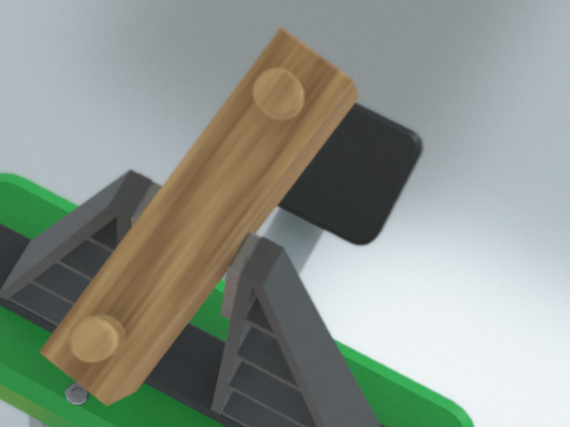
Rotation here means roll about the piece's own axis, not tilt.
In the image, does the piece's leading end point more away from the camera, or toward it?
Toward
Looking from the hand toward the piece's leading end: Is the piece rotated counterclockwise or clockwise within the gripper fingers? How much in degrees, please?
Counterclockwise, 10 degrees
